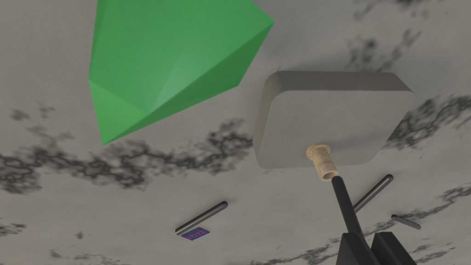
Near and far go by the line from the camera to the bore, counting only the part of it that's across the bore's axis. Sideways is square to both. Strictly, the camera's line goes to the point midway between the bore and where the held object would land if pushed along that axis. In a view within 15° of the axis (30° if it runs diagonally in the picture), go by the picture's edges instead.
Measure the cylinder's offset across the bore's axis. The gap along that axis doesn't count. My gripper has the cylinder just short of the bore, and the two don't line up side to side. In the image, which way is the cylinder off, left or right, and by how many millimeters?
Right, 3 mm

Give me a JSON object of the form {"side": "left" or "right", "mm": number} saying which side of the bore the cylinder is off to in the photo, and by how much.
{"side": "right", "mm": 3}

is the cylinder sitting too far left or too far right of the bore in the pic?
too far right

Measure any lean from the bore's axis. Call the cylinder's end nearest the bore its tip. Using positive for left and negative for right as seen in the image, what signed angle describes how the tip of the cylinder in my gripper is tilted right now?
-5°
